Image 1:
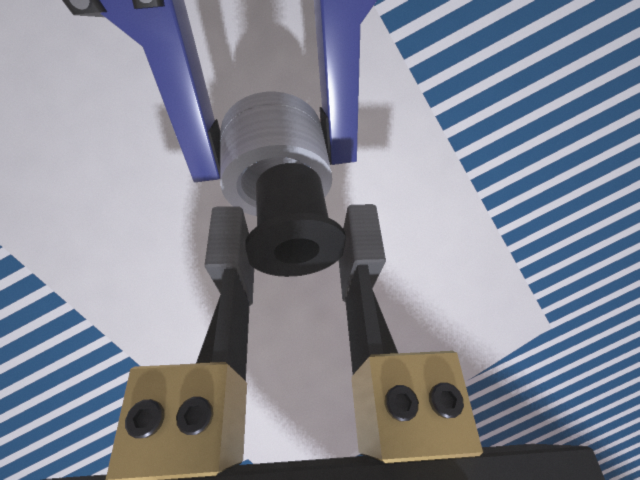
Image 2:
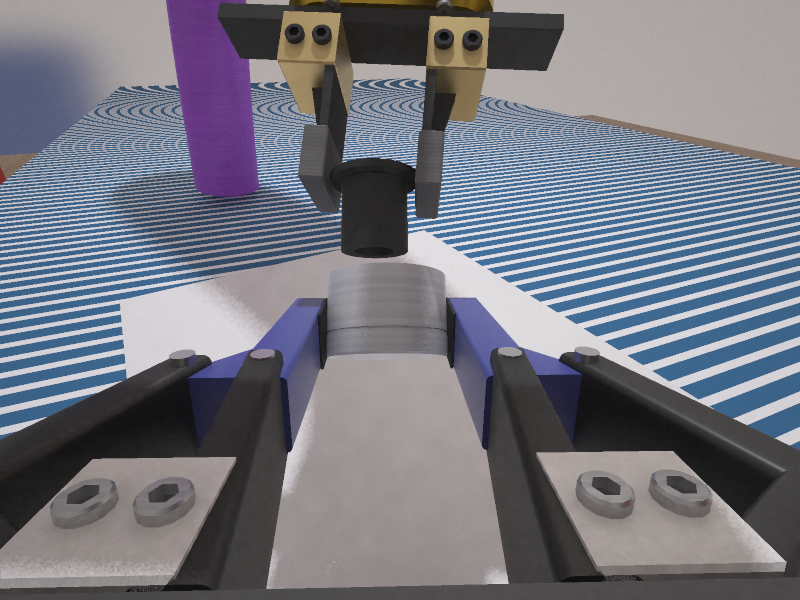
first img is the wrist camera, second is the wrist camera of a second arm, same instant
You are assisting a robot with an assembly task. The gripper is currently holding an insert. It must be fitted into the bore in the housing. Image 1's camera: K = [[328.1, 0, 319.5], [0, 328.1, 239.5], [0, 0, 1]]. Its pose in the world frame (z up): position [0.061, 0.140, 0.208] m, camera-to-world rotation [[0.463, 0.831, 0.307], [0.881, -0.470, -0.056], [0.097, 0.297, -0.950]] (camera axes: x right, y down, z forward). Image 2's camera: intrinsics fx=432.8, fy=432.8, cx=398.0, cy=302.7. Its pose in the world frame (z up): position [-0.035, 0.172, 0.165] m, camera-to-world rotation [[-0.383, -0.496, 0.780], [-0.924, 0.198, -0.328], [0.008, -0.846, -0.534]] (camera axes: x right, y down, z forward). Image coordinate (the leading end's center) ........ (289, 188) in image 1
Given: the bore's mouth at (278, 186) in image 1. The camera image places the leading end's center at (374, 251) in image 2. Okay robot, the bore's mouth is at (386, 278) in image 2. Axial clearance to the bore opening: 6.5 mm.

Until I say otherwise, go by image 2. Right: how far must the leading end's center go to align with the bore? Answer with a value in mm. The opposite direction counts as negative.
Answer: 4
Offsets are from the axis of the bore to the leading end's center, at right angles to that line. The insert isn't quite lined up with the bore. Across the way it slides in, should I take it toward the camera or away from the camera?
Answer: away
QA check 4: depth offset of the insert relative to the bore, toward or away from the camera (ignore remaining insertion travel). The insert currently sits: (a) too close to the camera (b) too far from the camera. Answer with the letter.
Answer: a
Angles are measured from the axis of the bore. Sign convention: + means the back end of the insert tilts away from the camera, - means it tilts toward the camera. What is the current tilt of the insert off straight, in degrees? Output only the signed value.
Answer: -5
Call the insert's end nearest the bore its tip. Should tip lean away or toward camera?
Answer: toward
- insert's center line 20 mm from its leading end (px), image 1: (295, 243)
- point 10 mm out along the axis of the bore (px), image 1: (280, 211)
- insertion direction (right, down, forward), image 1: [-0.15, -0.86, 0.49]
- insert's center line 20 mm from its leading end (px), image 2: (374, 185)
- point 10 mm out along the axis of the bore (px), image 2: (386, 246)
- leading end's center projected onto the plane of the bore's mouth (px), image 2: (374, 273)
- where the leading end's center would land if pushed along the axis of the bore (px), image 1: (286, 171)
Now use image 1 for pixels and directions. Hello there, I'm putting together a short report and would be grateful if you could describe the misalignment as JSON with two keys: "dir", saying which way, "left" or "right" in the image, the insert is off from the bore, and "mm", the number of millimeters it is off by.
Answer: {"dir": "right", "mm": 3}
